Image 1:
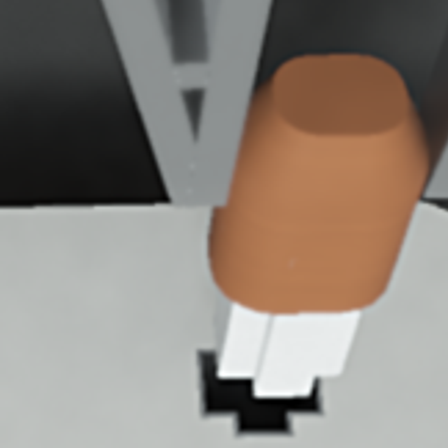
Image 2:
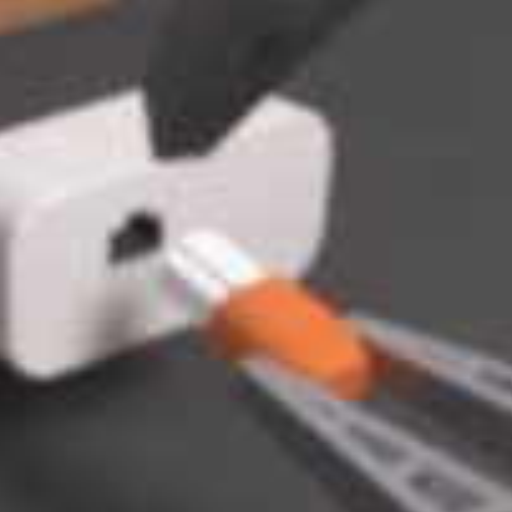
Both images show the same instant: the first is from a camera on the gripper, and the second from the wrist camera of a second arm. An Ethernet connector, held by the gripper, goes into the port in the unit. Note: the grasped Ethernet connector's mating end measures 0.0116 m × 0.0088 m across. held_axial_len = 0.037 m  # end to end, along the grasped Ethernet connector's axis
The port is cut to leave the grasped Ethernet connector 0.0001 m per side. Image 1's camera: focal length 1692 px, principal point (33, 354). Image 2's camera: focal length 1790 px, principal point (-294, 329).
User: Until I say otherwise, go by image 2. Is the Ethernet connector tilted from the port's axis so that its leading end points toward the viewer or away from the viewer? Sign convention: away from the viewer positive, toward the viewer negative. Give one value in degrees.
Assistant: -5

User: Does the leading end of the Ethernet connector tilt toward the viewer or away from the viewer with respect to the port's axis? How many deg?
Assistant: 5° toward
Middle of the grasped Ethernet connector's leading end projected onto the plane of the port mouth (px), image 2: (136, 234)

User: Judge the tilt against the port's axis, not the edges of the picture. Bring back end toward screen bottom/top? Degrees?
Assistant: Toward screen top, 9°

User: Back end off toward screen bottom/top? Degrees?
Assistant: Toward screen bottom, 9°
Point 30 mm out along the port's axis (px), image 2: (259, 308)
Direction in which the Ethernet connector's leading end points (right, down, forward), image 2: [-0.46, -0.56, 0.70]

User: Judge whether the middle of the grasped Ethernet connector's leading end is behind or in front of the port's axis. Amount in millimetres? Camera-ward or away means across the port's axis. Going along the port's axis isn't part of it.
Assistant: 0.8 mm in front

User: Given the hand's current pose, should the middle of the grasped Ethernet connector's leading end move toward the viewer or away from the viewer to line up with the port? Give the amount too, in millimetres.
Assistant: 0.8 mm away
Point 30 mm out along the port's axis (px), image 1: (297, 258)
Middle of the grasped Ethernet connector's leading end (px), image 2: (186, 261)
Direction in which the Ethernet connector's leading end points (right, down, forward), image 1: [-0.02, 0.53, 0.85]
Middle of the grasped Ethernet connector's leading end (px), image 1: (275, 348)
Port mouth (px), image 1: (259, 382)
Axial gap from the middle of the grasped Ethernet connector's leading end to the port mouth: 12.6 mm
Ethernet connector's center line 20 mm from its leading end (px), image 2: (265, 327)
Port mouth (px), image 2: (136, 240)

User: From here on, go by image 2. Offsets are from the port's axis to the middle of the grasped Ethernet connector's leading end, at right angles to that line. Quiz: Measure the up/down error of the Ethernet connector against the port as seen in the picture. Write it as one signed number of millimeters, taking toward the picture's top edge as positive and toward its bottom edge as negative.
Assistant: +1.1 mm

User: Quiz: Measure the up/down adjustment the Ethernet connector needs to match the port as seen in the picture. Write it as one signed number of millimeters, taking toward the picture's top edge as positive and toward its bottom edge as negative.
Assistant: -1.1 mm
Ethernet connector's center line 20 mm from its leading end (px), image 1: (306, 225)
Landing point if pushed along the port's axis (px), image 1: (260, 394)
